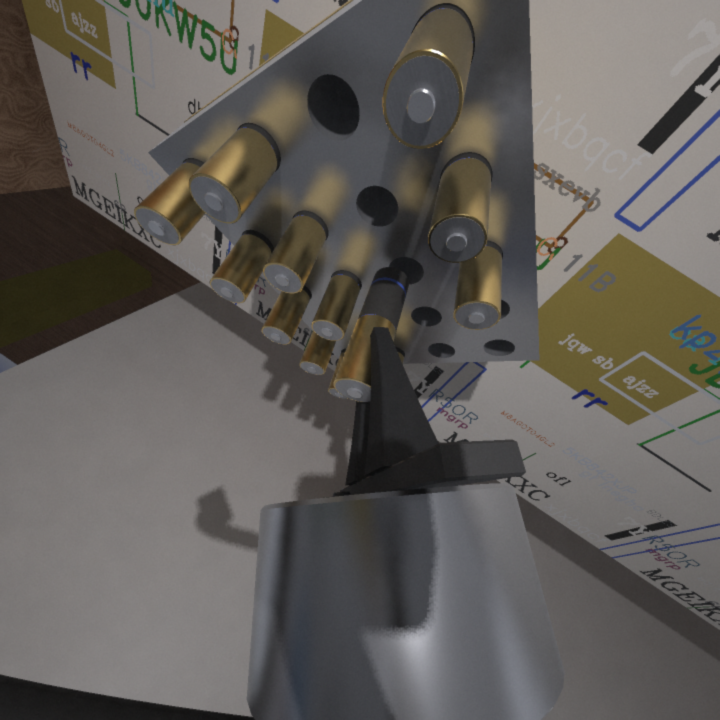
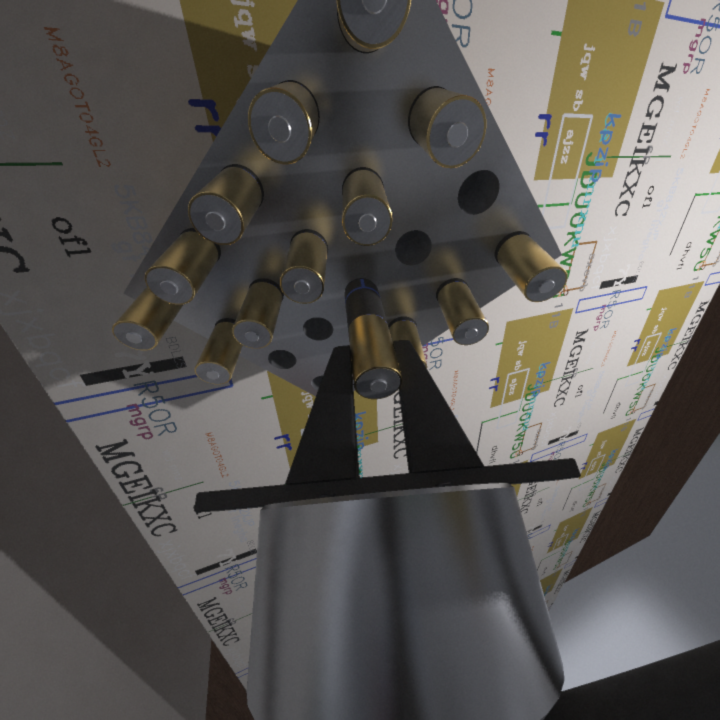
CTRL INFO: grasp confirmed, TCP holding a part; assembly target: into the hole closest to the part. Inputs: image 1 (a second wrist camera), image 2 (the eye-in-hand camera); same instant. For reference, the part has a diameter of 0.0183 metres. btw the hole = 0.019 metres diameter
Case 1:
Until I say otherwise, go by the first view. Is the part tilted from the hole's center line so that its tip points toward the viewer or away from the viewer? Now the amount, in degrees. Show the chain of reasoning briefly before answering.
Tip at [391, 281]
50 mm back along its center line: [365, 360]
If it were straight, that would be at [368, 364]
The difference has a component of 3.5 px toward the viewer
At about 1.12 px/mm, that's 3.5 / 1.12 = 3.1 mm
Its rear end leans asin(3.1 / 50) = 4° that way, so its tip points away from the viewer
=> Away, 4 degrees
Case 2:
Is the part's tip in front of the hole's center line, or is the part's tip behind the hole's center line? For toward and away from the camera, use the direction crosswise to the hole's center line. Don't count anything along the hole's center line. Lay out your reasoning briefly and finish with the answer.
The first view: tip at [391, 281], hole at [405, 271]
The second view: tip at [361, 294], hole at [361, 292]
Let g be the gap along the axis, d the offset away from the first view's camera, and s the offset to the right in the first view
s ≈ -5.9 mm
In the first view it looks 6.3 mm out along the axis: 0.69 g + 0.72 d + 0.02 s = 6.3
In the second view it looks 0.1 mm across the axis (right is positive): -0.99 d + 0.15 s = 0.1
Solving: g = 10.3 mm, d = -1.0 mm
=> In front
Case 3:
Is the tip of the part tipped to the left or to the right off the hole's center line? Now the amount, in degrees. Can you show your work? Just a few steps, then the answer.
Tip at [391, 281]
50 mm back along its center line: [365, 360]
If it were straight, that would be at [368, 364]
The difference has a component of 3.4 px to the left
At about 2.37 px/mm, that's 3.4 / 2.37 = 1.4 mm
Its rear end leans asin(1.4 / 50) = 2° that way, so its tip points to the right
=> Right, 2 degrees
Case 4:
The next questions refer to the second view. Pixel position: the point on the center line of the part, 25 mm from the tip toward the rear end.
[366, 321]
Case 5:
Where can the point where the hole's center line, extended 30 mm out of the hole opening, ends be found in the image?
[363, 326]
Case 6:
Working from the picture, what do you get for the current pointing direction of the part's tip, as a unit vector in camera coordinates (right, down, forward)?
[-0.11, -0.66, 0.74]
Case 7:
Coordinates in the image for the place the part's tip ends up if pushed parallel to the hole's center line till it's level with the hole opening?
[360, 283]
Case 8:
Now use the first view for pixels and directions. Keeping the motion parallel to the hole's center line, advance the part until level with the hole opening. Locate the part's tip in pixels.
[395, 267]
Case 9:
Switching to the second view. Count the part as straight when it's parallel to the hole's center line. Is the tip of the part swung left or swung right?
It's swung left.
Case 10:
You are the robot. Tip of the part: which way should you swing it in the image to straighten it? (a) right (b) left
a
